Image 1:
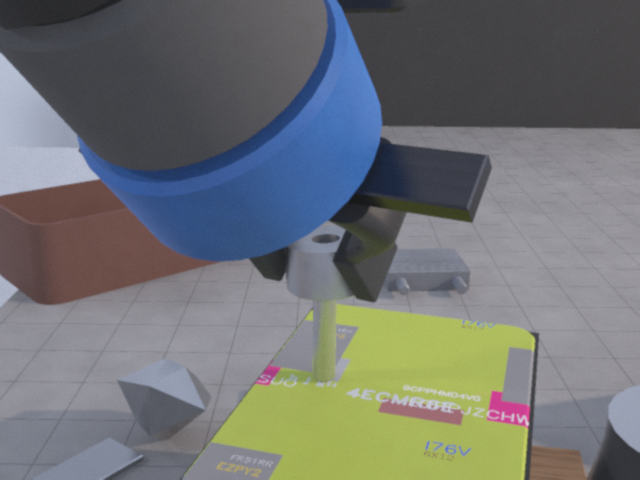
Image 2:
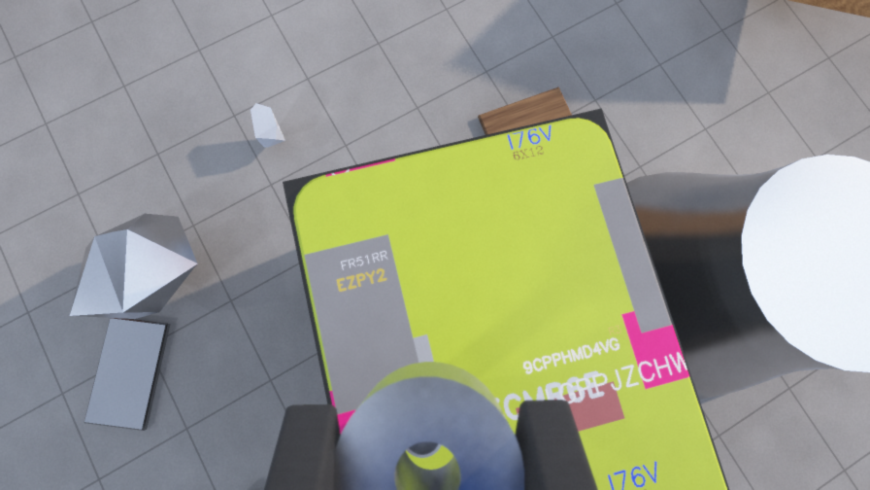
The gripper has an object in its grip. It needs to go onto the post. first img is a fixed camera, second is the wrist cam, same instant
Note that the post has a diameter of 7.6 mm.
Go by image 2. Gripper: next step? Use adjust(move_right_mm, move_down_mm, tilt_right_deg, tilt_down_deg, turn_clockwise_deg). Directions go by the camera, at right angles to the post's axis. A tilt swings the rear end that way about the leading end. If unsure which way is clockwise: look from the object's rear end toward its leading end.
adjust(-1.4, -0.2, 3, -2, 0)
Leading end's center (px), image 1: (328, 284)
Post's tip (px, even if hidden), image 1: (324, 291)
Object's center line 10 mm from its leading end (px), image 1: (326, 255)
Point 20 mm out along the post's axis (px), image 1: (325, 231)
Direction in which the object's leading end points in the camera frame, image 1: [0.06, 0.95, 0.32]
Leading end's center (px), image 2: (430, 441)
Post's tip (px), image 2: (422, 435)
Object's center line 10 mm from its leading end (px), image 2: (428, 462)
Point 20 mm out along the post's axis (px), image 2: (424, 475)
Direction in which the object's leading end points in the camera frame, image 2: [0.03, 0.14, 0.99]
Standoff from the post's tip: 2.5 mm
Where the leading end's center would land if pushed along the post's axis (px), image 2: (430, 437)
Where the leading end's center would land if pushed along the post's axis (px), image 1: (328, 292)
